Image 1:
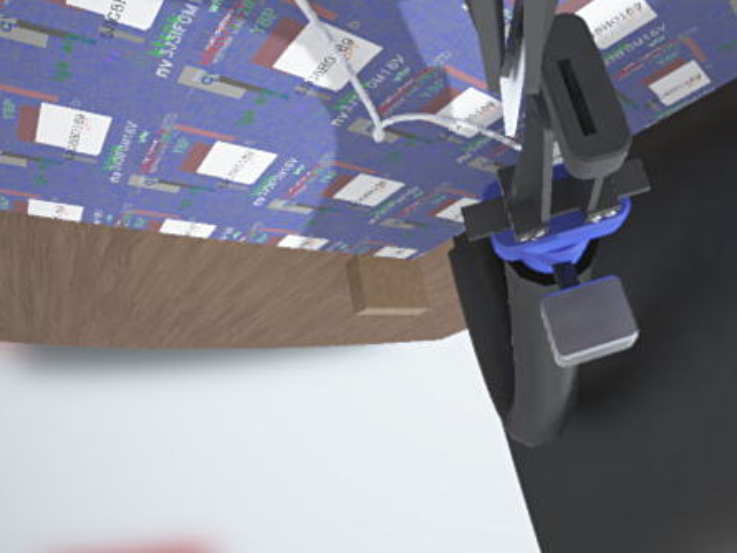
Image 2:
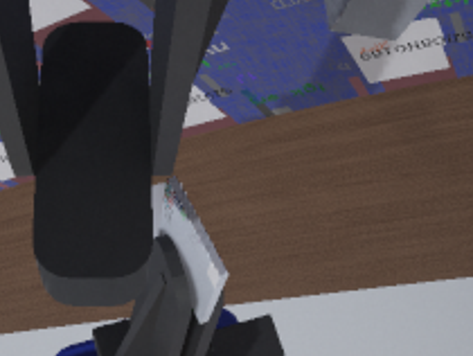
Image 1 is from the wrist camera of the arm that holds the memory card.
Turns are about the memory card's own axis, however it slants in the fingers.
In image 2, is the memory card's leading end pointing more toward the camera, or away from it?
toward
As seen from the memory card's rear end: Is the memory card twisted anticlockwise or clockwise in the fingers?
clockwise
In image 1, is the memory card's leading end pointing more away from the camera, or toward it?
away
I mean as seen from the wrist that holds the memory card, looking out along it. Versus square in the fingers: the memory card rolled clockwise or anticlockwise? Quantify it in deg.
clockwise, 8 deg
